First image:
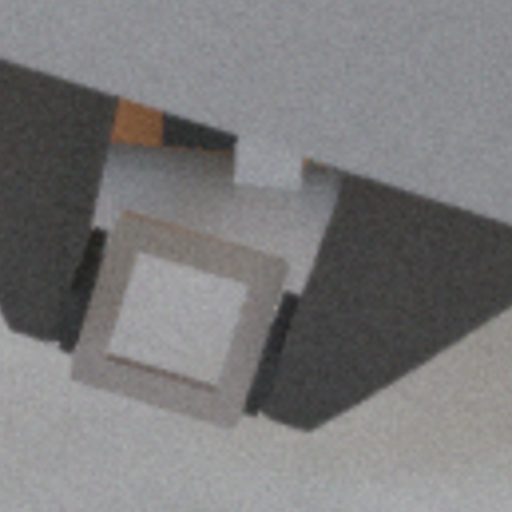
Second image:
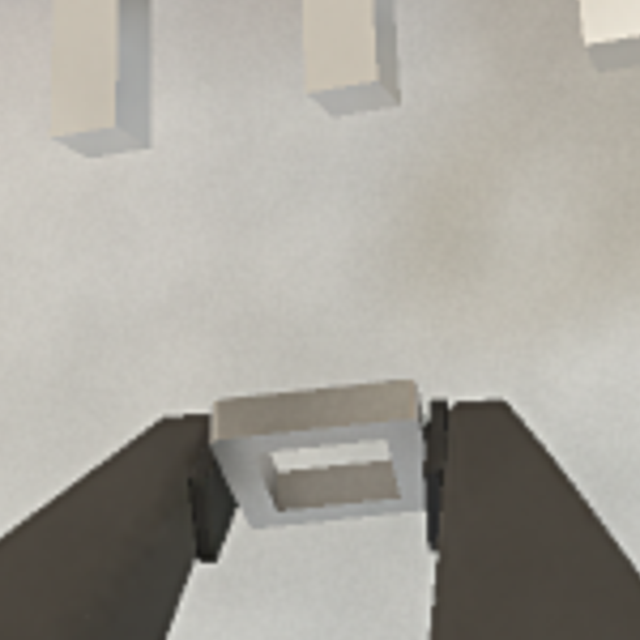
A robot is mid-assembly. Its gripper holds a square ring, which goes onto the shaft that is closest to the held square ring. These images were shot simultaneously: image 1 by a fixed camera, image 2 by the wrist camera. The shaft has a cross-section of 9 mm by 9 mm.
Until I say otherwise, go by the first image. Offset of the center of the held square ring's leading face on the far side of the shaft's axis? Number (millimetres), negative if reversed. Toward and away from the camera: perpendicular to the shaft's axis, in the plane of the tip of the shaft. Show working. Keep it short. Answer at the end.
The first image: leading end at [178, 315], shaft at [268, 158]
The second image: leading end at [329, 436], shaft at [354, 99]
Let g be the gap along the axis, d the offset away from the first image's camera, and s the offset to the right in the first image
s ≈ -5.6 mm
In the first image it looks 22.6 mm out along the axis: 0.47 g + 0.88 d + 0.01 s = 22.6
In the second image it looks 38.8 mm out along the axis: 0.93 g + 0.37 d - 0.05 s = 38.8
Solving: g = 39.6 mm, d = 4.6 mm
Answer: 4.6
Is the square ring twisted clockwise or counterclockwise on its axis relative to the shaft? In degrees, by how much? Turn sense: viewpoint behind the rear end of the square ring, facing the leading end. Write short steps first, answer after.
Across its leading end, its midline runs from [94, 289] to [262, 341]
Matched to the shaft, that would run from [91, 308] to [266, 323]
So it's rolled about 13° clockwise
Answer: Clockwise, 13°
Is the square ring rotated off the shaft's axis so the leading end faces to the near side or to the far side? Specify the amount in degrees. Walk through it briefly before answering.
If it were straight, the square ring would be seen about 32° from end-on
It's seen about 10° from end-on
Its rear end leans 32 - 10 = 22° to the near side, so its leading end points to the far side
Answer: Far side, 22°
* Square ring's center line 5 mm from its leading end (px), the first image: [177, 322]
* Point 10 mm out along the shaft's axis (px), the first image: [259, 191]
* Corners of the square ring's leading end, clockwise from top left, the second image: [210, 398], [416, 376], [434, 469], [251, 489]
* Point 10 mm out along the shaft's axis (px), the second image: [358, 177]
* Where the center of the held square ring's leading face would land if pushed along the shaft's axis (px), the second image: [315, 117]
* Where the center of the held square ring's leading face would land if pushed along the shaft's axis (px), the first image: [221, 175]
